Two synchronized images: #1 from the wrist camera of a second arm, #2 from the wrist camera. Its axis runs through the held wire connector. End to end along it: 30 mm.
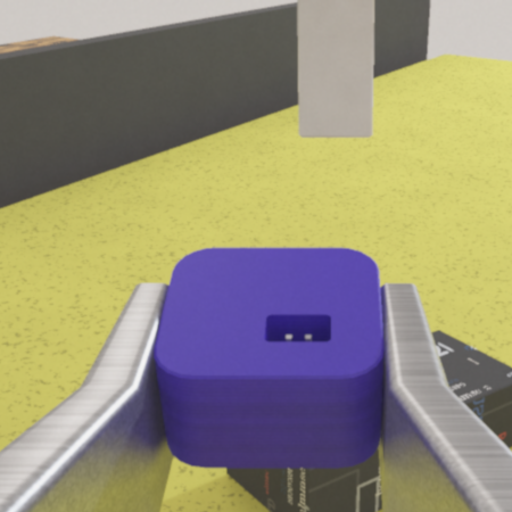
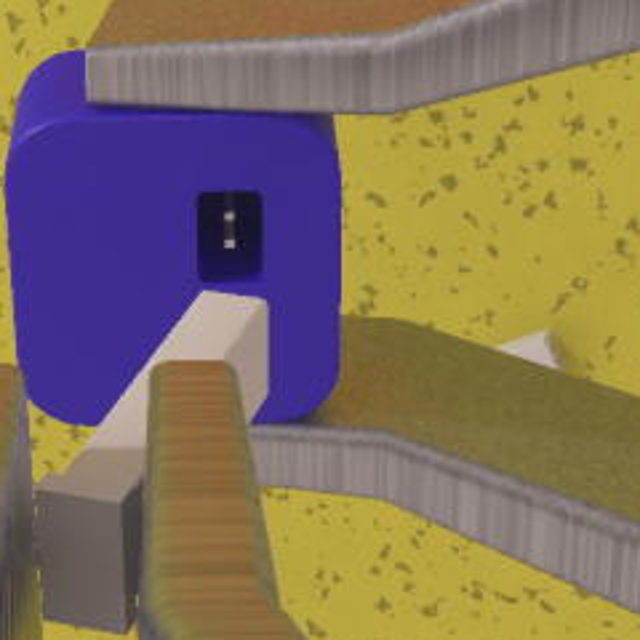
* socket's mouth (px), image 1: (298, 328)
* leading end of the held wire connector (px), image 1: (335, 134)
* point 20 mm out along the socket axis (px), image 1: (294, 194)
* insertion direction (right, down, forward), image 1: [0.00, 0.81, 0.59]
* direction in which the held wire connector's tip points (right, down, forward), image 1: [0.00, 0.95, 0.30]
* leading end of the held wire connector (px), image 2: (235, 343)
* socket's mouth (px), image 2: (229, 237)
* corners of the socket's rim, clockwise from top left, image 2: (195, 191), (262, 190), (263, 282), (198, 284)
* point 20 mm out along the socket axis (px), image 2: (232, 350)
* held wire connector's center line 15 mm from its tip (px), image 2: (163, 445)
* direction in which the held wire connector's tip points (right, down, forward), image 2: [0.32, -0.47, 0.82]
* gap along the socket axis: 28 mm
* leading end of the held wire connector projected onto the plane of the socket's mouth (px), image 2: (231, 184)
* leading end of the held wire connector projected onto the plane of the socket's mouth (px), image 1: (335, 329)
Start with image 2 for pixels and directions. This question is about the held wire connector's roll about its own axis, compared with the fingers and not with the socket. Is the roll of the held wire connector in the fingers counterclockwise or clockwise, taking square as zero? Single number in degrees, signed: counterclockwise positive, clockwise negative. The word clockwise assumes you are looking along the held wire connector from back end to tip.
0.0
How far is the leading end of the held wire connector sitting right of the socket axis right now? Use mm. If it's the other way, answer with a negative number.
0
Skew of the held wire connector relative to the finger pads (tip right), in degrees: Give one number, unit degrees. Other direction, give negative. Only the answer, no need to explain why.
18.9
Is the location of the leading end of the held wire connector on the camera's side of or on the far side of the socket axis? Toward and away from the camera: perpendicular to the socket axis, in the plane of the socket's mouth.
camera's side
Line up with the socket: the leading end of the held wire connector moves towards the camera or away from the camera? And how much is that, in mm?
5 mm away
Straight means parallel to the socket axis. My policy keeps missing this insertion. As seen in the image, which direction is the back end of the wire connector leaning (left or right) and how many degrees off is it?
Left, 18.9 degrees
